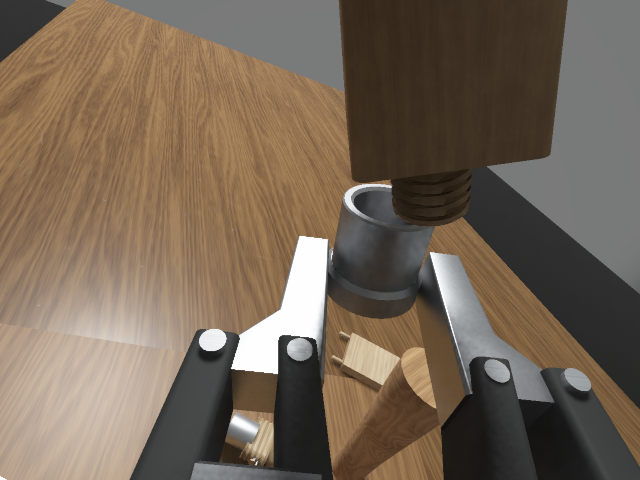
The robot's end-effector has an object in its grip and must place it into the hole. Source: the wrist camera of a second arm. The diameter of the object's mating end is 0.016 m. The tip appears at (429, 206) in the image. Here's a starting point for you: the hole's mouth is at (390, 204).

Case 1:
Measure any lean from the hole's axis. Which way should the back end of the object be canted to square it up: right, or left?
It should be canted right.
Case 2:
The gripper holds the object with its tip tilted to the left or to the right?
The tip is tilted to the right.
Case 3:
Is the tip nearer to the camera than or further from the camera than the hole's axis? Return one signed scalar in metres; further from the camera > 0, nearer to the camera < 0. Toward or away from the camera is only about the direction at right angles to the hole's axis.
-0.006
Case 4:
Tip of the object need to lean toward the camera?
Yes
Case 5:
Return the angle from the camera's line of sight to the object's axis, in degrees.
56°
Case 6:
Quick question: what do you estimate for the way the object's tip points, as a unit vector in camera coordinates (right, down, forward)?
[0.17, 0.78, 0.60]
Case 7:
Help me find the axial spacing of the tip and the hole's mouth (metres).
0.005 m
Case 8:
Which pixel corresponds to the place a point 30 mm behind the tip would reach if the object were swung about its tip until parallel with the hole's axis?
(481, 49)
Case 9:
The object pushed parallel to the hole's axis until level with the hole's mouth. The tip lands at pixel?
(423, 225)
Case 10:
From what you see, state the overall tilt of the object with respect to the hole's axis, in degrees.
18°
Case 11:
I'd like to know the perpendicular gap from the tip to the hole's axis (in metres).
0.010 m
